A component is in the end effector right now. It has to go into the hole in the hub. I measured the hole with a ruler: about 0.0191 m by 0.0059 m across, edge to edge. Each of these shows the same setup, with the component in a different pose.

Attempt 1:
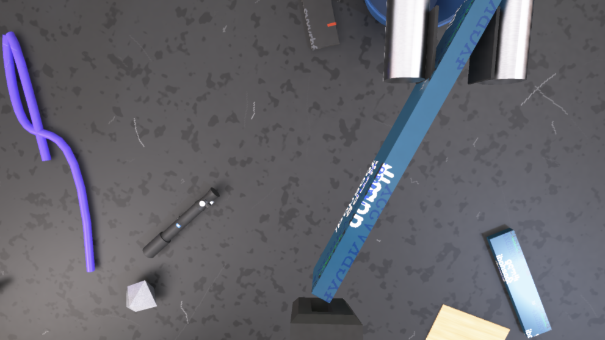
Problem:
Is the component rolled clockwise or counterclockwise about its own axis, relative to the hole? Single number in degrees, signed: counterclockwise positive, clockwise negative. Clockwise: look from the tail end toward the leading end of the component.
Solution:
0

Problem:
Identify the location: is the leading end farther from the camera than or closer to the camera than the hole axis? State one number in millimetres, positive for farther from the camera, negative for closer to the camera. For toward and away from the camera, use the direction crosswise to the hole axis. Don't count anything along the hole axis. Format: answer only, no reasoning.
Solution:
-3

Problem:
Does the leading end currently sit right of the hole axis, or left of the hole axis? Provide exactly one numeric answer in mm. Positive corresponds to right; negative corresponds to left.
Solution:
0

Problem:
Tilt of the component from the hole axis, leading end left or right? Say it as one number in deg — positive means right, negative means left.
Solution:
-28

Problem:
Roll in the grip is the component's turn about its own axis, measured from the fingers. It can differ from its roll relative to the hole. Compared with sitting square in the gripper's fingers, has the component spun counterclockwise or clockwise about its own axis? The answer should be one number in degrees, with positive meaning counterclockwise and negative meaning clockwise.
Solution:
-4

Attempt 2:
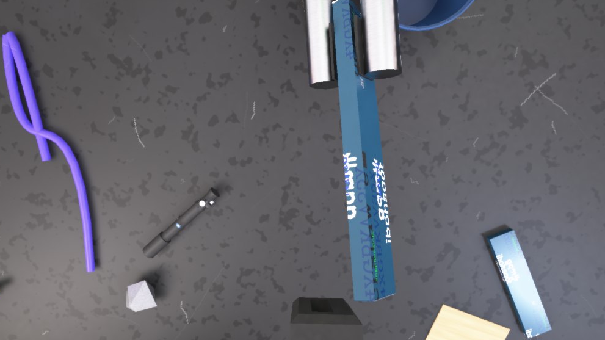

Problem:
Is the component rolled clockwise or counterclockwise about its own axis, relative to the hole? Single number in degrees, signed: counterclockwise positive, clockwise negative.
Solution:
-30

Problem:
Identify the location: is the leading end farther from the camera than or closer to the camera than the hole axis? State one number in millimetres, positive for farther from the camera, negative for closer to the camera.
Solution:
-6

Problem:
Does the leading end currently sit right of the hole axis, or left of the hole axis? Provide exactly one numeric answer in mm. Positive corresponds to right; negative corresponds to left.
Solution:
16

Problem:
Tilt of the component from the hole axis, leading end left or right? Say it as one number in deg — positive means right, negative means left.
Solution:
4

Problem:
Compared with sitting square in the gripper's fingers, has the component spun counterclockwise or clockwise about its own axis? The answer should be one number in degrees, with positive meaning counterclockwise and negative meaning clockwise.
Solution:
0
